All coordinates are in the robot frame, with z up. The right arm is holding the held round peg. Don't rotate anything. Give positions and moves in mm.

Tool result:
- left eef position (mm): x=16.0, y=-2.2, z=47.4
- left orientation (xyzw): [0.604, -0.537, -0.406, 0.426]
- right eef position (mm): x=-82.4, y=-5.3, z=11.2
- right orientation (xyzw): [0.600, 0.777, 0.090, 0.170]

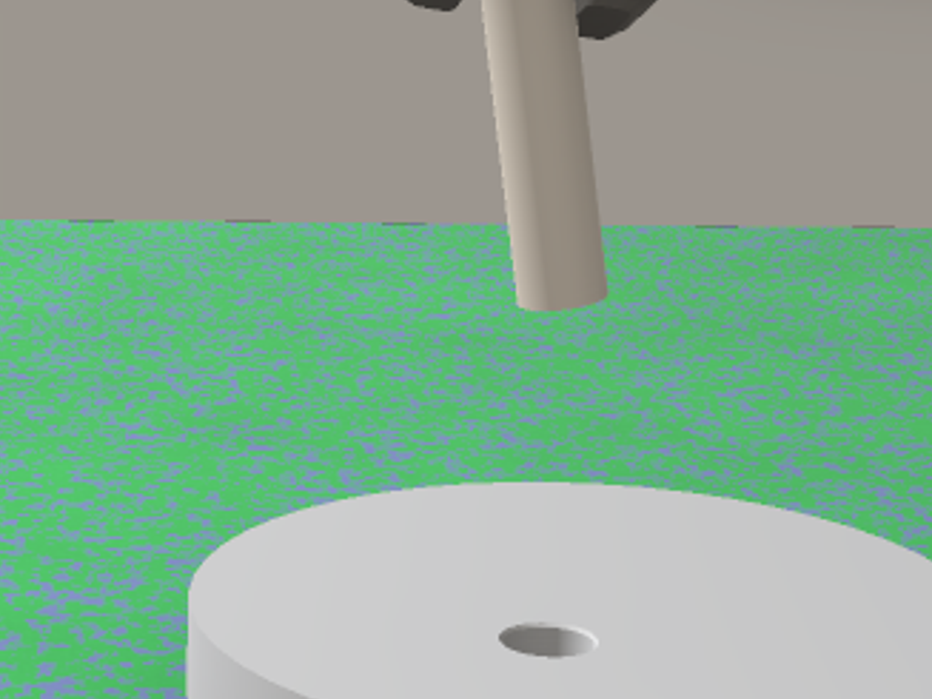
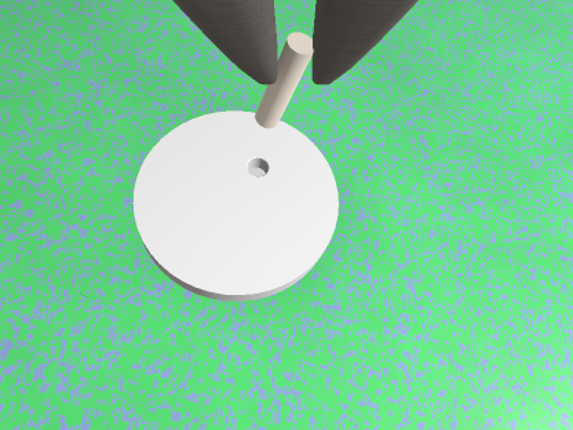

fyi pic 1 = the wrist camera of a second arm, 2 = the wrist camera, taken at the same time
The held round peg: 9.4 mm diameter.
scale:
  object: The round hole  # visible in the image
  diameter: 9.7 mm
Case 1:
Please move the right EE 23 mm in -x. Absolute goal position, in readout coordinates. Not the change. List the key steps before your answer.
Now at x=-82.4, y=-5.3, z=11.2
Move by x=-23.0, y=0.0, z=0.0
x: -82.4 - 23.0 = -105.4
y: -5.3 + 0.0 = -5.3
z: 11.2 + 0.0 = 11.2
=> x=-105.4, y=-5.3, z=11.2
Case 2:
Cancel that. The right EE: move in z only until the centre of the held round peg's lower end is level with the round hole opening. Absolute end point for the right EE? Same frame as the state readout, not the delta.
x=-82.4, y=-5.3, z=-25.5
